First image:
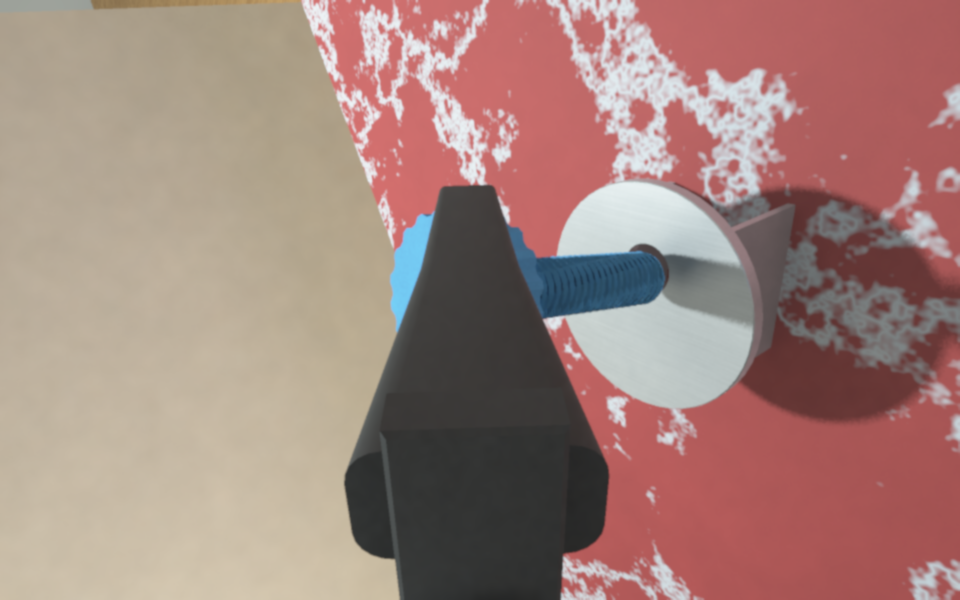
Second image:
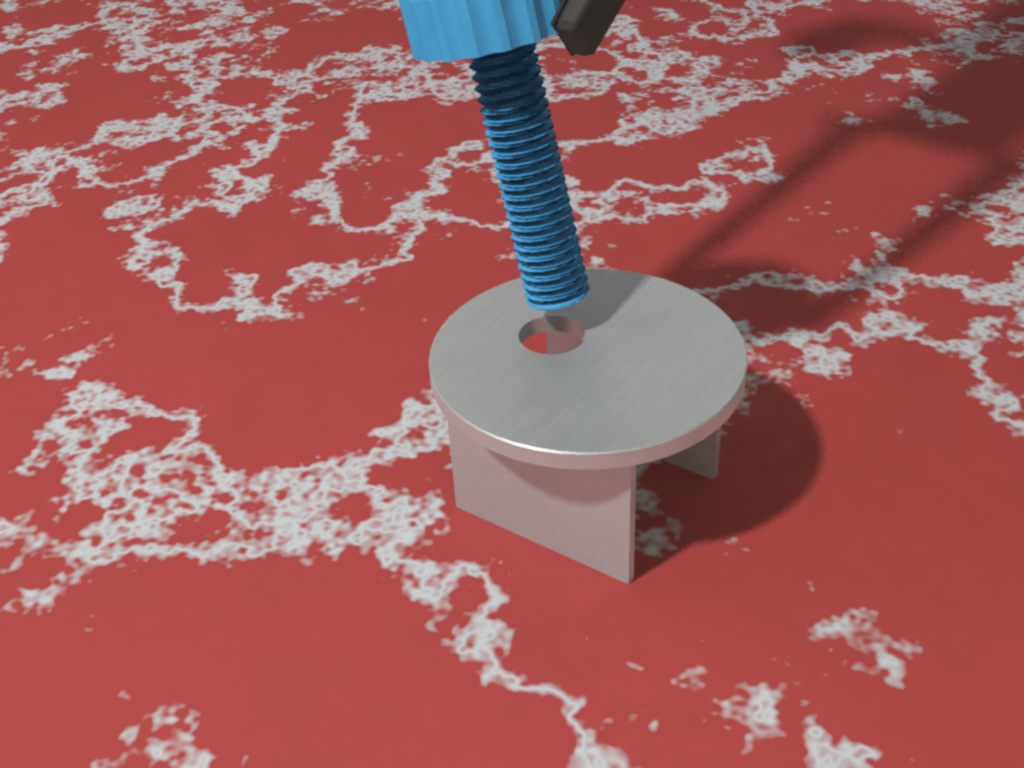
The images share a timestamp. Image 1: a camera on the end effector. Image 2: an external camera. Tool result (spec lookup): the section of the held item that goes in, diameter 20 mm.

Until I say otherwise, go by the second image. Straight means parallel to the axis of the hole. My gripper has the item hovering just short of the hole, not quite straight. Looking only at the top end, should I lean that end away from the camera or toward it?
Toward the camera.
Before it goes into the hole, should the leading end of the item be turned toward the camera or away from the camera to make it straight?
away
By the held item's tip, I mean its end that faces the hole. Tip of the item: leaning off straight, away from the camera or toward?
Toward
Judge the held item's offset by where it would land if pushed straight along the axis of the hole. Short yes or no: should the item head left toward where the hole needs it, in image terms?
Yes
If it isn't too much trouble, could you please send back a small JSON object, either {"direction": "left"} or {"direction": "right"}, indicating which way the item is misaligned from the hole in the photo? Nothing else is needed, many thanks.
{"direction": "right"}
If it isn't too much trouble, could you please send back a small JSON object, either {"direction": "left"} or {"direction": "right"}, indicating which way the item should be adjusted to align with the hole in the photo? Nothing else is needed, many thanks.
{"direction": "left"}
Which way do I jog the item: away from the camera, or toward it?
toward
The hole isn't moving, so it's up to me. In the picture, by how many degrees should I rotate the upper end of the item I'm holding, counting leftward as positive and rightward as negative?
-11°
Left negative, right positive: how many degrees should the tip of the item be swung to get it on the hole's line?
-11°
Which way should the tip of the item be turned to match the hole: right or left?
Left
